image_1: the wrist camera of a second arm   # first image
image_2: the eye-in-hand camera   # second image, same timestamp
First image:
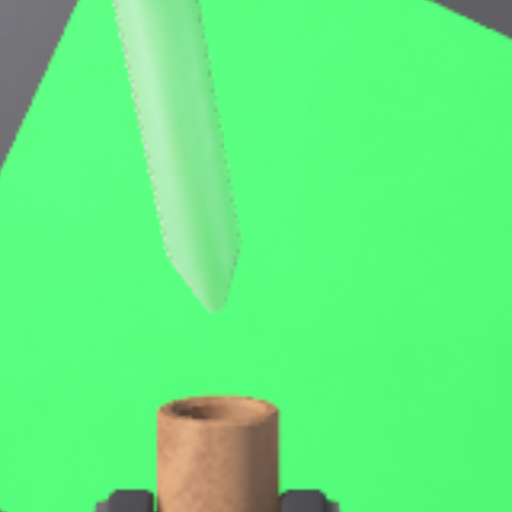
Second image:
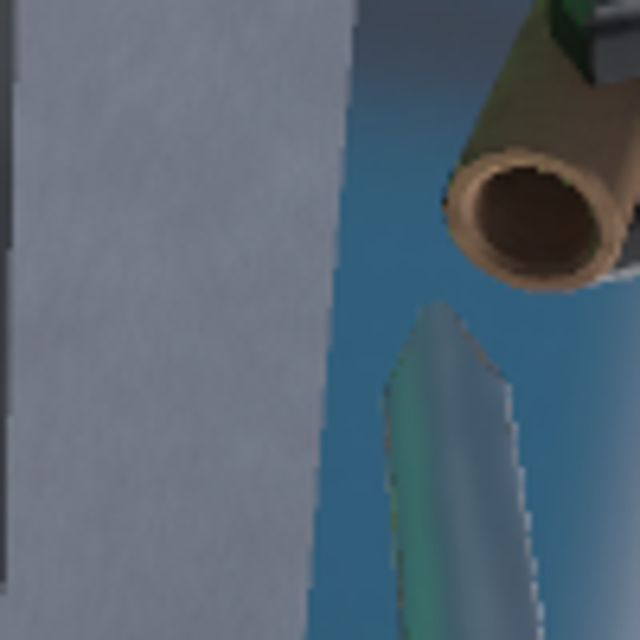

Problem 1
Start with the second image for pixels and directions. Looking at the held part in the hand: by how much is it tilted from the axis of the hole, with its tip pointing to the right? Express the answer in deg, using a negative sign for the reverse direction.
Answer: -22.6
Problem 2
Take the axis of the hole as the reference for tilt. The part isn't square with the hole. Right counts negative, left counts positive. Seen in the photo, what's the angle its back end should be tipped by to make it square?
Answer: 22.6°
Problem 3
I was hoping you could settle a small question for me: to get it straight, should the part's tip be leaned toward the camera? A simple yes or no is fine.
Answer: No
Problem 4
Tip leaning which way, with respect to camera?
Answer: Toward the camera.
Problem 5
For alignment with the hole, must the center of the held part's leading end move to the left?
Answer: no
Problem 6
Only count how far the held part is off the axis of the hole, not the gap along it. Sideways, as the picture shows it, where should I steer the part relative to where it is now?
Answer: Further right
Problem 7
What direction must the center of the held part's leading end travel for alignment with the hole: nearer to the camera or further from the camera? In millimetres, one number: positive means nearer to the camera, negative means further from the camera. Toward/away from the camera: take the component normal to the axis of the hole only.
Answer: 1.9
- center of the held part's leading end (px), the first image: (216, 307)
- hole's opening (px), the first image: (218, 408)
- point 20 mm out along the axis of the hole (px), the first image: (218, 243)
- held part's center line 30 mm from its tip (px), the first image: (171, 78)
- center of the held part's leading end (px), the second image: (435, 311)
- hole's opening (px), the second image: (530, 223)
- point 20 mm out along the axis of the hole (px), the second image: (463, 389)
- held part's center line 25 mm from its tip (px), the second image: (467, 594)
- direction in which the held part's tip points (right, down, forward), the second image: [-0.14, -0.71, 0.69]
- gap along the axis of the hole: 11.7 mm
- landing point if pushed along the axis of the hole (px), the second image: (476, 220)
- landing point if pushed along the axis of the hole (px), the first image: (216, 399)
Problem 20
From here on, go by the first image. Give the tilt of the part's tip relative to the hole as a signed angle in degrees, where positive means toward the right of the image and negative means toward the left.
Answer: +9.8°
